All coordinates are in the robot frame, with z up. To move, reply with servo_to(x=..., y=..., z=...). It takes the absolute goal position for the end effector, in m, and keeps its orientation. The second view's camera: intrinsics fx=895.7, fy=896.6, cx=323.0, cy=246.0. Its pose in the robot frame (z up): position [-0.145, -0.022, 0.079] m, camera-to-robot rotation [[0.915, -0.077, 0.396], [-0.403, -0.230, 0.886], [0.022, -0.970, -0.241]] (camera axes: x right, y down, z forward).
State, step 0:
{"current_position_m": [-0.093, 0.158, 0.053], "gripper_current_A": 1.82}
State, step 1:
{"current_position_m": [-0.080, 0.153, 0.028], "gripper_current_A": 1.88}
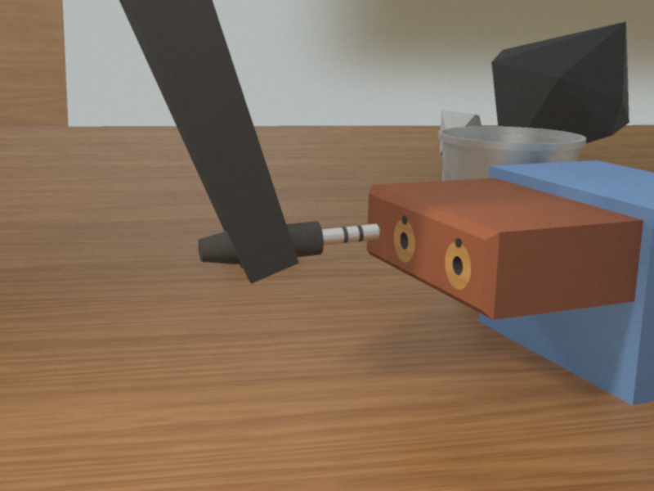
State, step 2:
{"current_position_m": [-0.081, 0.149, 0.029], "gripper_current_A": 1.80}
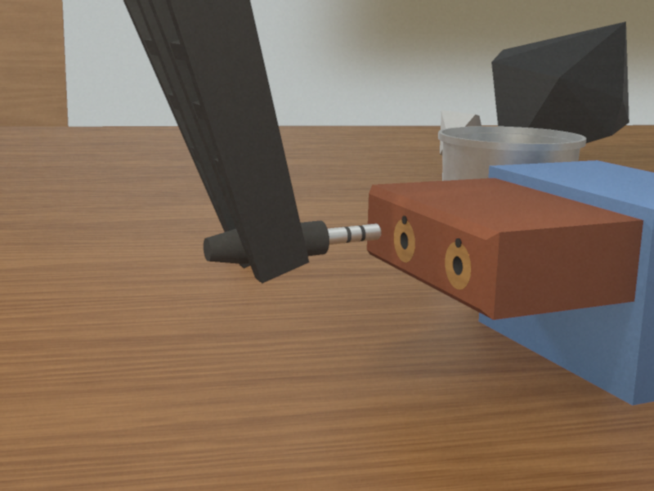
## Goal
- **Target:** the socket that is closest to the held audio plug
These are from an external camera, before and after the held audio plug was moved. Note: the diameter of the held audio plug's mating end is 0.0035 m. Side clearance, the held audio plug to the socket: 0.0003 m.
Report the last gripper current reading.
1.80 A
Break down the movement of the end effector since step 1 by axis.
[-0.001, -0.004, 0.001]
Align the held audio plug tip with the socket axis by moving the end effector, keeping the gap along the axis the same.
servo_to(x=-0.081, y=0.151, z=0.026)
